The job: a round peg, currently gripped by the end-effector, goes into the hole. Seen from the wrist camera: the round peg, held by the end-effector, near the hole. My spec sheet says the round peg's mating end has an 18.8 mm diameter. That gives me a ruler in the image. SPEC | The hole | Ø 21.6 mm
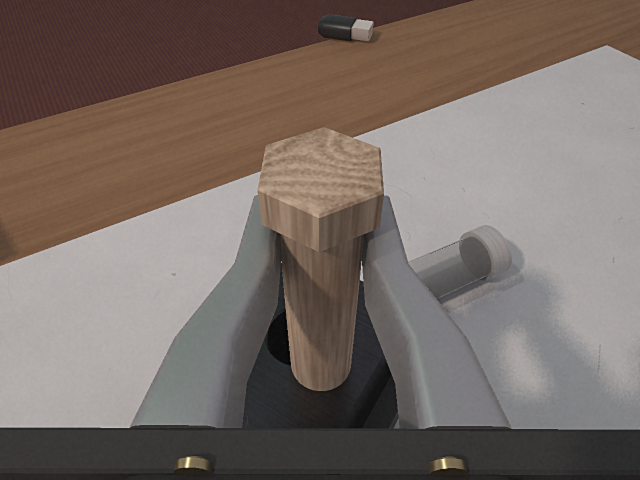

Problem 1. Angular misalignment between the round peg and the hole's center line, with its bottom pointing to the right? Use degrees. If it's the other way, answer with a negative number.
-0.4

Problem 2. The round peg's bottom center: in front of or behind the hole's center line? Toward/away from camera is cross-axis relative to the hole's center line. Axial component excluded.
in front

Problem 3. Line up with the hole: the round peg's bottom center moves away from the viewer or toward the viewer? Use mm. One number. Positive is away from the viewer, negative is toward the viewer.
+10.5

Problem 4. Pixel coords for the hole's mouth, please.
(299, 334)

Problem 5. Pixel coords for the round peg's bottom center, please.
(321, 362)

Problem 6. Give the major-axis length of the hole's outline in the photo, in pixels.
66

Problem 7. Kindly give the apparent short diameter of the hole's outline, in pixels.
57

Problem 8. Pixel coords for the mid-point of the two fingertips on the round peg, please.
(321, 220)

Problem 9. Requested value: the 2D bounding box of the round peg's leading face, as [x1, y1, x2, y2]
[291, 335, 350, 390]

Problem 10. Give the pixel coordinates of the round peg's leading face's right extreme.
(350, 360)

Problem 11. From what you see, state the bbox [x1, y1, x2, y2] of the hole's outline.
[267, 306, 332, 364]

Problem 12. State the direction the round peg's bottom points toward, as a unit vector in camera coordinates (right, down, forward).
[0.00, 0.68, 0.73]

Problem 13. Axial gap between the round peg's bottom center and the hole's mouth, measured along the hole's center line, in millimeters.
0.2 mm

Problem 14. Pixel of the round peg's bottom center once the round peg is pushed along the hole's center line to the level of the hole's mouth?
(321, 362)

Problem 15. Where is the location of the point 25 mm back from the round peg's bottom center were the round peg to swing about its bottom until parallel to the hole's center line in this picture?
(320, 318)
